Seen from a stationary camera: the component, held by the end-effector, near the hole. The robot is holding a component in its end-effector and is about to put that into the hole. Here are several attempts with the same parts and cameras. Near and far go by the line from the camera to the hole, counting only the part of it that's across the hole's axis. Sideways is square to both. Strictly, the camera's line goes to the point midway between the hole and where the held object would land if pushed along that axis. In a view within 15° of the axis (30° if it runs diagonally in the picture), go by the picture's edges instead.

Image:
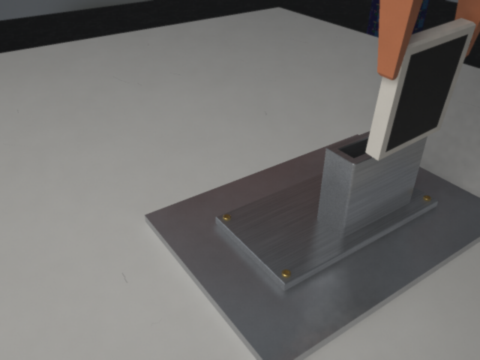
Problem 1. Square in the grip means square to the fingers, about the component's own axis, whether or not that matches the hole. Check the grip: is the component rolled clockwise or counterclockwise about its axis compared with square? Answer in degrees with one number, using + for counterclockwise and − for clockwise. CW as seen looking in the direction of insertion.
0
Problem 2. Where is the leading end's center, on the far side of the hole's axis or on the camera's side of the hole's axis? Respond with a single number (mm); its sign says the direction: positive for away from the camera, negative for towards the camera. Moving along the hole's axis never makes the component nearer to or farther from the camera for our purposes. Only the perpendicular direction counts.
-10.7
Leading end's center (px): (403, 142)
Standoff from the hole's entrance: 6.7 mm

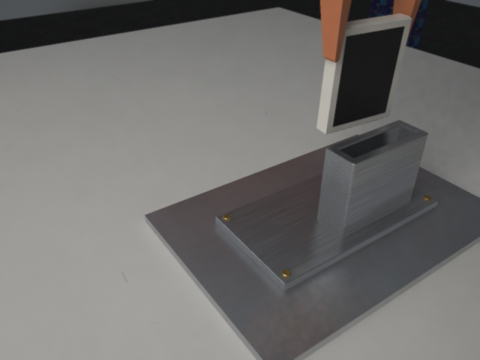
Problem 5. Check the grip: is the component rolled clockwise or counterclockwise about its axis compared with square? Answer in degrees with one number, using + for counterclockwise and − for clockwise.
-5
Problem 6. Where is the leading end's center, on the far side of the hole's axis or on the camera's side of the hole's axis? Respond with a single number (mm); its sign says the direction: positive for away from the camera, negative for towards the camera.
15.1
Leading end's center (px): (353, 123)
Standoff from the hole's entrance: 1.4 mm

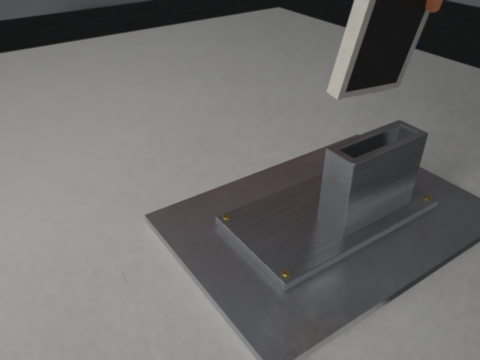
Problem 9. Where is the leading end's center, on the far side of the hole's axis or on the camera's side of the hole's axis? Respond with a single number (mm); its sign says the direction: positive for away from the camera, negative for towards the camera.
6.2
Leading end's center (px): (363, 91)
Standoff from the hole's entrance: 27.4 mm

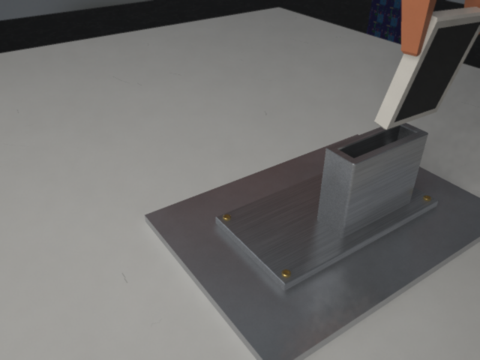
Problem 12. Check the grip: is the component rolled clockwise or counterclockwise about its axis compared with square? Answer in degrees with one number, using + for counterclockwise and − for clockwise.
0
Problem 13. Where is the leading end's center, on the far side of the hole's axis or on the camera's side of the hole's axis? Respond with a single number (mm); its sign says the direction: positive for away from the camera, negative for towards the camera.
13.3
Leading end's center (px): (406, 118)
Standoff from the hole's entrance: 11.1 mm
